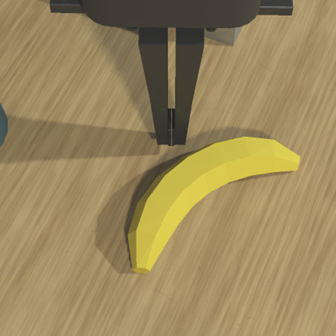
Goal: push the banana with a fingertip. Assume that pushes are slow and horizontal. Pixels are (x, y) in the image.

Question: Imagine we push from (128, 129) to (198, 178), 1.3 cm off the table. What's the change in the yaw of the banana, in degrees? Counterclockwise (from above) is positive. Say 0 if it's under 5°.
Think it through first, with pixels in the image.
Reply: In the image, it goes mostly right.
The center of mass is at (201, 183).
The push's line passes through the center of mass.
Pushing right, through the center of mass, slides it with almost no turn.
Answer: 0
